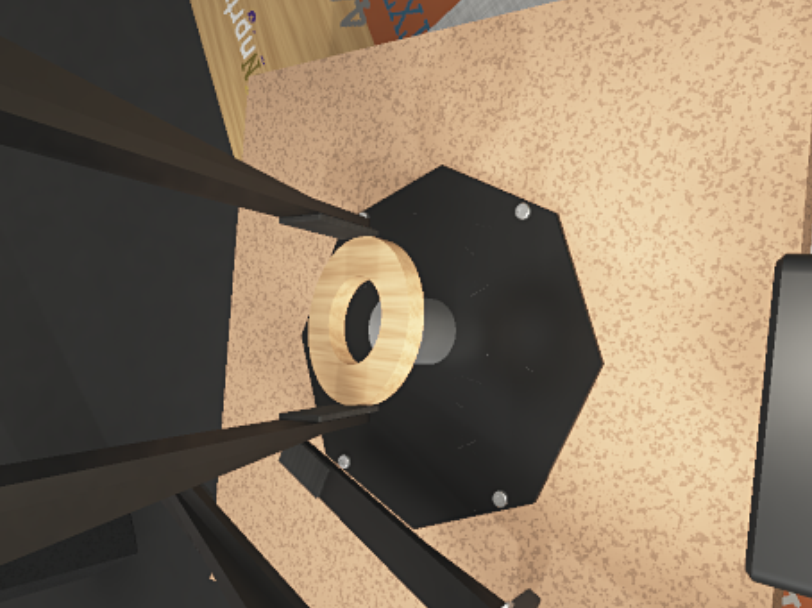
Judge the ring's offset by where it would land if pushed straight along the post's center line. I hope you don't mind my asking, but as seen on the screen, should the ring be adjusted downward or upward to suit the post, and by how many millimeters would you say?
Downward, 1 mm
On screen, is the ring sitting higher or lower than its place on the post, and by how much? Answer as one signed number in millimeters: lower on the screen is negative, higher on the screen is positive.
+1 mm
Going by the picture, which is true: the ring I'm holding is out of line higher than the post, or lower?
higher
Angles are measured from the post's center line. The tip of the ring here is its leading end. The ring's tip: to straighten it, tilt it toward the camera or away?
Away, by 11°.
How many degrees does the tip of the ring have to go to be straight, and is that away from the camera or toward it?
11°, away from the camera
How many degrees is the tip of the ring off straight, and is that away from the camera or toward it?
11°, toward the camera
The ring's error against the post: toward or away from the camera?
Toward
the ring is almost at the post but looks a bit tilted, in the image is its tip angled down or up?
its tip is angled down.
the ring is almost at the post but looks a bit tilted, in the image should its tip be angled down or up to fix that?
its tip should be angled up.
